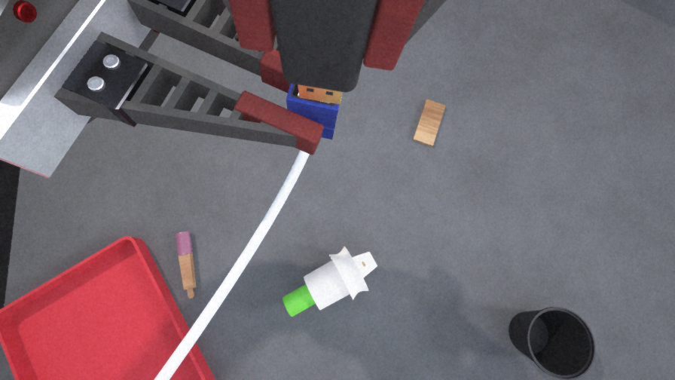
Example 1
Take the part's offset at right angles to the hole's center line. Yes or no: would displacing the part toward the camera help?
No

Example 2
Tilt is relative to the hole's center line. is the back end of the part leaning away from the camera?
no

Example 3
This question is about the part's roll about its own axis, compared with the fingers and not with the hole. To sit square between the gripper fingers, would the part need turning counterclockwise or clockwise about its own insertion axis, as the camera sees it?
Counterclockwise

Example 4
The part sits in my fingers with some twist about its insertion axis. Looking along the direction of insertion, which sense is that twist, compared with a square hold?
Clockwise

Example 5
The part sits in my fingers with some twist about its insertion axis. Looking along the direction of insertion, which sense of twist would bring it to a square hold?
Counterclockwise

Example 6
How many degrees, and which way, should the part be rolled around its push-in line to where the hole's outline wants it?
2° clockwise.

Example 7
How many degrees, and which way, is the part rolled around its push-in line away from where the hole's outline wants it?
2° counterclockwise.

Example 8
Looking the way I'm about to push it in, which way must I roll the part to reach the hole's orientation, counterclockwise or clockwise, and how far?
Clockwise, 2°.

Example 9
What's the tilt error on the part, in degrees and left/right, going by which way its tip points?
2° right

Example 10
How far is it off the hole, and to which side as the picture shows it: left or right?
1.8 mm to the right

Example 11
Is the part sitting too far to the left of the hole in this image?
No
